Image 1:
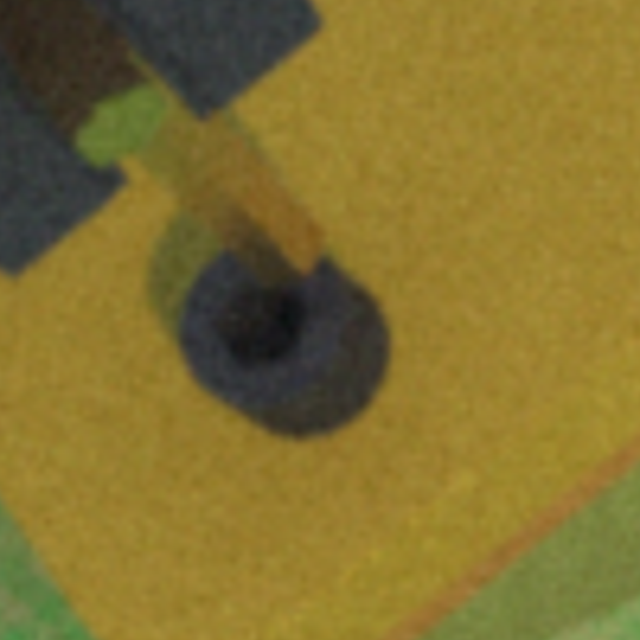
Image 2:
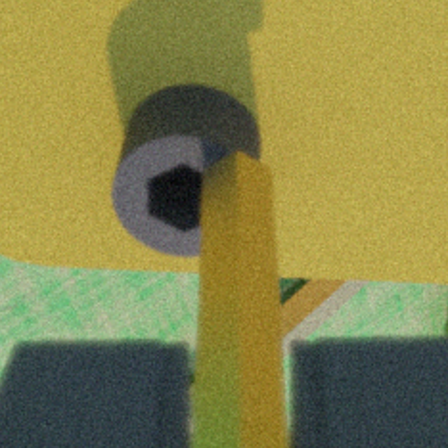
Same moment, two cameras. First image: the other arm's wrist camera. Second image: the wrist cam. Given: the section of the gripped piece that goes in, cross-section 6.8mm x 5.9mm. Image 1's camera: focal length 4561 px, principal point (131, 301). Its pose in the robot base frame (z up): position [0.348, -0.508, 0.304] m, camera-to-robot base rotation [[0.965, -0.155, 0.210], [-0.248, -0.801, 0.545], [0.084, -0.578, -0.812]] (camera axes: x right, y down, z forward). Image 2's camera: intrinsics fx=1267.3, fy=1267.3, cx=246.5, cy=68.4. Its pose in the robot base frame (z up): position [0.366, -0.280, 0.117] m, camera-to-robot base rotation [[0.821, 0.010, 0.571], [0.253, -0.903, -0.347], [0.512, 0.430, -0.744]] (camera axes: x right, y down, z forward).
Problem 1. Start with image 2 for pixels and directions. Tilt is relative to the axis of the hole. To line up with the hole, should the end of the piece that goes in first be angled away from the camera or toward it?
toward
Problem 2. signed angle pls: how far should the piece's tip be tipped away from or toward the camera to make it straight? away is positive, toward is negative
-5°
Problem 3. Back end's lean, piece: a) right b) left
a
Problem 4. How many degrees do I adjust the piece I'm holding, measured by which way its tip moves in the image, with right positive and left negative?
3°
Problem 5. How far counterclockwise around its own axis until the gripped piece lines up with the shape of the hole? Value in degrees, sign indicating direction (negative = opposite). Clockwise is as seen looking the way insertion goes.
-1
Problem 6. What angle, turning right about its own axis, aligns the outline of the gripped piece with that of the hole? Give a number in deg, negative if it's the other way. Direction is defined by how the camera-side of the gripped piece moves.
1
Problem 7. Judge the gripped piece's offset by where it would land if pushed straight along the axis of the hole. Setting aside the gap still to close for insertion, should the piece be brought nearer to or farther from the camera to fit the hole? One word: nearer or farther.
farther
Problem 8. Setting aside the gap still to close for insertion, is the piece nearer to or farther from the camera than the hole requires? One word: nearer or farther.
nearer
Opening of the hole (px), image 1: (261, 320)
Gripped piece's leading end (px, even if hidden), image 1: (285, 246)
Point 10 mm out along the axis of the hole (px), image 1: (207, 282)
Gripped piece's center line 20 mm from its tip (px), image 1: (178, 136)
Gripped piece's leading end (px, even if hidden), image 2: (237, 183)
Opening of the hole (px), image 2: (184, 198)
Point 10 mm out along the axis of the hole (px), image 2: (173, 268)
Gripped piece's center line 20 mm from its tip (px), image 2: (239, 320)
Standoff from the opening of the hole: 1.3 mm
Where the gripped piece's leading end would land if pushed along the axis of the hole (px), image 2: (238, 174)
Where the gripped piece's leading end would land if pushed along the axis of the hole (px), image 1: (292, 251)
